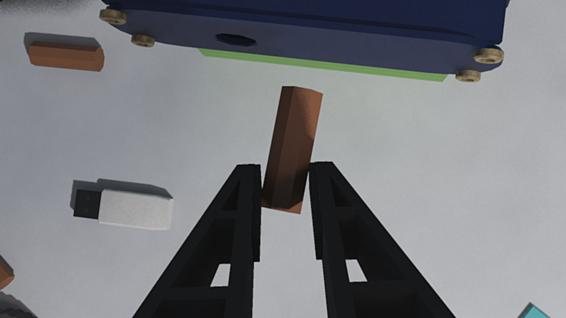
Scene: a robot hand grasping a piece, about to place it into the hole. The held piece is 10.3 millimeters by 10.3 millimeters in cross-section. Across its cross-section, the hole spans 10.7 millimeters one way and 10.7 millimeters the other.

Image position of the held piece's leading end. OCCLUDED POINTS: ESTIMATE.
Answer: (302,91)

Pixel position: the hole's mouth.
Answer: (235,40)

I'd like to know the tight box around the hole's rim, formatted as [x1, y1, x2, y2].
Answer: [214, 34, 255, 45]

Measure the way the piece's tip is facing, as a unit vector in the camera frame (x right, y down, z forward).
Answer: [0.19, -0.98, 0.06]

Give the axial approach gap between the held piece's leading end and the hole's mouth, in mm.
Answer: 13.1

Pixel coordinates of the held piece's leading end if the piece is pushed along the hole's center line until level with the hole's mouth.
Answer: (309,40)

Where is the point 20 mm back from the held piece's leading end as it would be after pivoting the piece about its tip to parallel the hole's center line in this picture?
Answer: (291,170)

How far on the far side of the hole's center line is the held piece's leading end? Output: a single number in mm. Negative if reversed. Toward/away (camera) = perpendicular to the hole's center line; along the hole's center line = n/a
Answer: -10.8

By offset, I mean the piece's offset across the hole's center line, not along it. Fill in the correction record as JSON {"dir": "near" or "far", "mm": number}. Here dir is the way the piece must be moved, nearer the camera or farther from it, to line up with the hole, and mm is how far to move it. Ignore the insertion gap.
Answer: {"dir": "far", "mm": 10.8}

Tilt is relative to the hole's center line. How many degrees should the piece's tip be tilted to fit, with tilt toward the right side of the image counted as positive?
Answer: -3.3°

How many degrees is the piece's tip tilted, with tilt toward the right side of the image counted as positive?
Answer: 3.3°

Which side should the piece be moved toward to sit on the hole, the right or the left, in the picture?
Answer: left

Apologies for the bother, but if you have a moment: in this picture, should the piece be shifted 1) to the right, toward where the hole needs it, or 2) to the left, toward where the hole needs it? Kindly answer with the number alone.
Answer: 2
